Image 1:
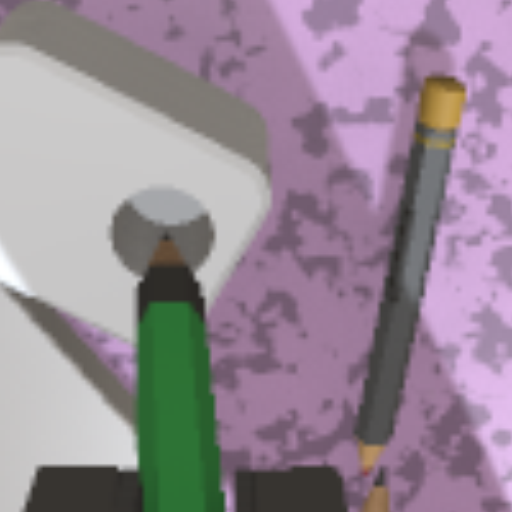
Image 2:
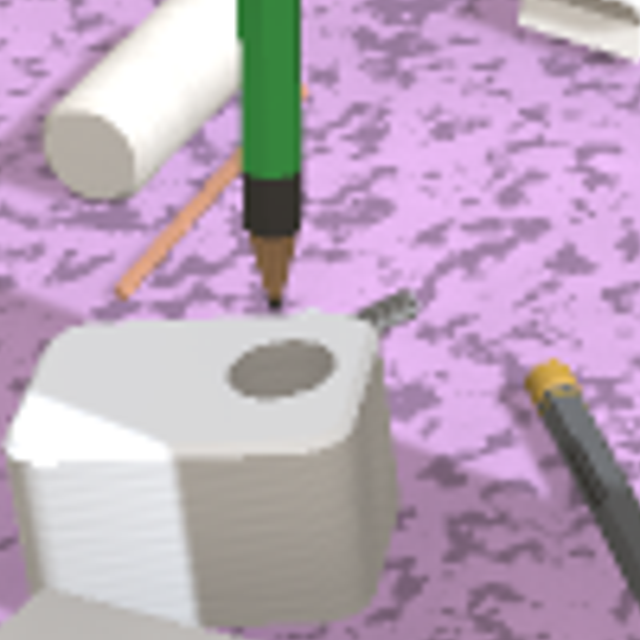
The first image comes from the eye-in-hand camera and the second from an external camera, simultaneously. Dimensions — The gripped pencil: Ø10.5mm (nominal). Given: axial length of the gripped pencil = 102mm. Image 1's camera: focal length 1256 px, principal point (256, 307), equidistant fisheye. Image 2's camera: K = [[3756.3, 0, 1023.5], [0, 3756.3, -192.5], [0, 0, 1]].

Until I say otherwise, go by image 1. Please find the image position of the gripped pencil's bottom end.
(165, 235)
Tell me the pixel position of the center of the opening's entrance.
(162, 235)
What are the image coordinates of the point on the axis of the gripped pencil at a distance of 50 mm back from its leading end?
(175, 412)
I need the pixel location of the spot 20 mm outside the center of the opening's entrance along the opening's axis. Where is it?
(154, 285)
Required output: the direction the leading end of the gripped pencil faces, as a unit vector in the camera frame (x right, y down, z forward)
[-0.09, -0.52, 0.85]
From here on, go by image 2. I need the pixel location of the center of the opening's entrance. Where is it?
(281, 369)
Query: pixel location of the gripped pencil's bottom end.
(275, 314)
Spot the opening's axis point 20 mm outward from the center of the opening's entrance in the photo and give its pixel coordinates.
(266, 264)
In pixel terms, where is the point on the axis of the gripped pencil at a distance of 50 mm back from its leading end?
(270, 51)
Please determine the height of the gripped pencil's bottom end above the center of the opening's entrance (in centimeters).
0.83 cm
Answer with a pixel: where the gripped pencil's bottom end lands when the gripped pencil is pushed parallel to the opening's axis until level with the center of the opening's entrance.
(281, 357)
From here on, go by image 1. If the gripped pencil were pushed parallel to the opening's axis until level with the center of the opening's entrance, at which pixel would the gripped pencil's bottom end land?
(168, 216)
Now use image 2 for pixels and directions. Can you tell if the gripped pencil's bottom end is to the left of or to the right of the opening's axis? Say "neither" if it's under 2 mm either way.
neither
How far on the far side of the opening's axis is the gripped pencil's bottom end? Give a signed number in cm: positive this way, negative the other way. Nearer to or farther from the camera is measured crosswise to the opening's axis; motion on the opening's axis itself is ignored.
0.37
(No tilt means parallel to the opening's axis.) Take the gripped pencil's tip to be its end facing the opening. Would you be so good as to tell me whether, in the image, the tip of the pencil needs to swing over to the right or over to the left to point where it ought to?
It needs to swing 6° over to the right.
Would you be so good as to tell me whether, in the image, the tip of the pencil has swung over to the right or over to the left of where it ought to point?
It has swung 6° over to the left.
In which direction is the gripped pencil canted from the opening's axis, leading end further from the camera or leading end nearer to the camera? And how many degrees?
Further, 3°
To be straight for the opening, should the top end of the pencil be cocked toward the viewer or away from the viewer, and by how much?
Away from the viewer, 3°
